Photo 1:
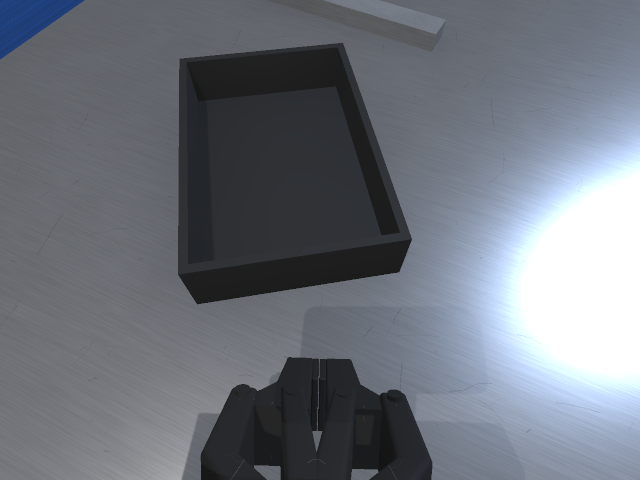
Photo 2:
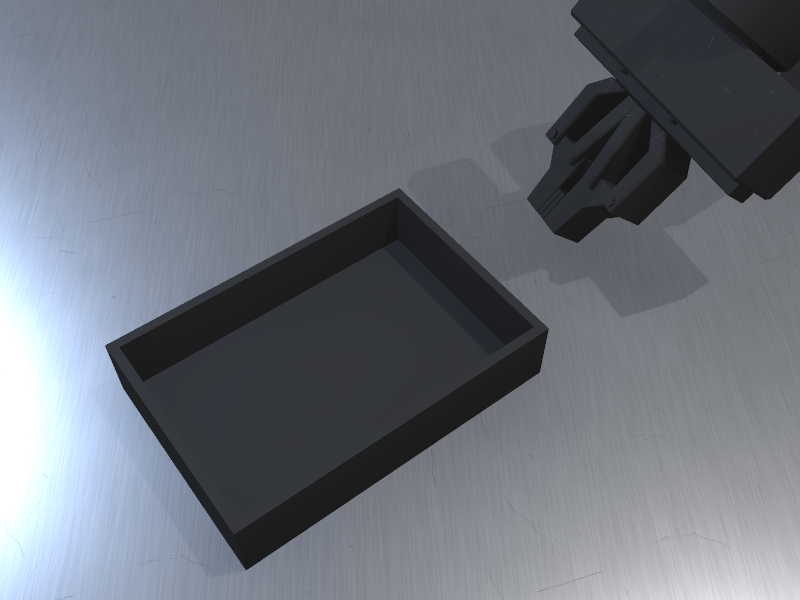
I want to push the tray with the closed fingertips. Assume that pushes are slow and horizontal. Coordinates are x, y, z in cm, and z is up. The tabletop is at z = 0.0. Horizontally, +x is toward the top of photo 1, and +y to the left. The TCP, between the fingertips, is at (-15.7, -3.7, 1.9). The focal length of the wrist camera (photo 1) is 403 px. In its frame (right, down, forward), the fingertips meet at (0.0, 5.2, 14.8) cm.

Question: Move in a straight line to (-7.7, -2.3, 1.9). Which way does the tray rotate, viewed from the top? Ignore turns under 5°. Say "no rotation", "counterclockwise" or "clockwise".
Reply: no rotation

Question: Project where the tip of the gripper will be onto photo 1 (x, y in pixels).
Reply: (289, 206)

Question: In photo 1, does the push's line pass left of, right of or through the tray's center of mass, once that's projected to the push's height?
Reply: Through it

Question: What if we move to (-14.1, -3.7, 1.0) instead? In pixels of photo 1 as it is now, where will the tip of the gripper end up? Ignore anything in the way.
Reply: (318, 347)

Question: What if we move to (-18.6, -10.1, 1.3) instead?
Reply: (505, 474)

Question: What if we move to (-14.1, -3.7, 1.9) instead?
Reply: (318, 340)
